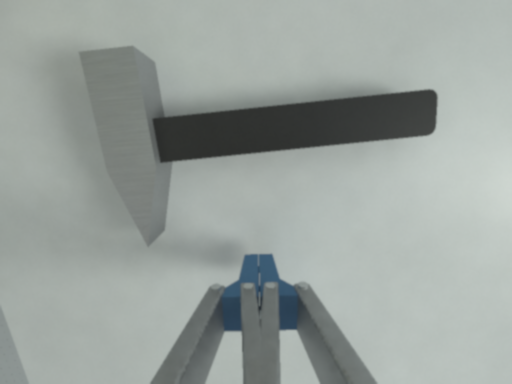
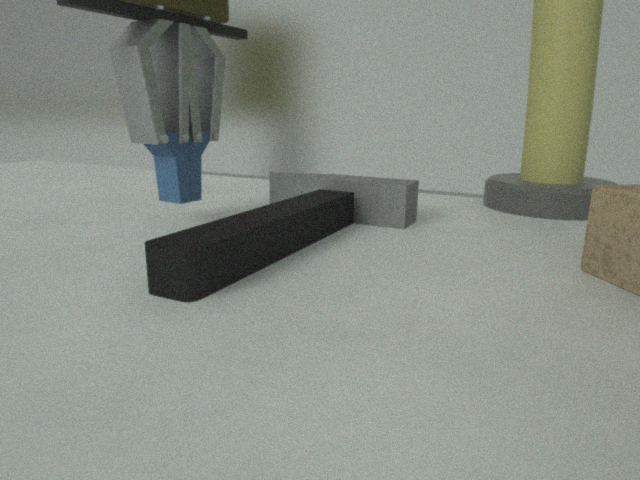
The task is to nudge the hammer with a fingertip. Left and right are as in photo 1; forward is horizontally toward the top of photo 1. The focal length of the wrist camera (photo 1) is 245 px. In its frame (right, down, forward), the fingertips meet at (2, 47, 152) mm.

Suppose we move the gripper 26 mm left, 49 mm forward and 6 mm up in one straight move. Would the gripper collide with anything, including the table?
No

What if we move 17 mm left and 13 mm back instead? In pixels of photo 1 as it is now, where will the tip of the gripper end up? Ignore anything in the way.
(232, 285)

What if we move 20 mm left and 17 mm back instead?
(227, 292)
